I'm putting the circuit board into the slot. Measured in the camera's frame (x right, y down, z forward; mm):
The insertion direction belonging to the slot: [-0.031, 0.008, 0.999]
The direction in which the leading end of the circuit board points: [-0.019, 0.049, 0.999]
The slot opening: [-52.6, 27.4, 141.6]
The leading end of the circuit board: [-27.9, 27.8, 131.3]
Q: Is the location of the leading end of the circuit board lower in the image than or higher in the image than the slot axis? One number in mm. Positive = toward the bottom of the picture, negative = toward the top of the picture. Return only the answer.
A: 0

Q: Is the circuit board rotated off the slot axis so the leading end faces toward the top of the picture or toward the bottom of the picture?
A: down

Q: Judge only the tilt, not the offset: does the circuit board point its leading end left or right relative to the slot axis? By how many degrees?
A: right, 0.7°

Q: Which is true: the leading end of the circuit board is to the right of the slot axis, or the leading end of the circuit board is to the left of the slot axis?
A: right
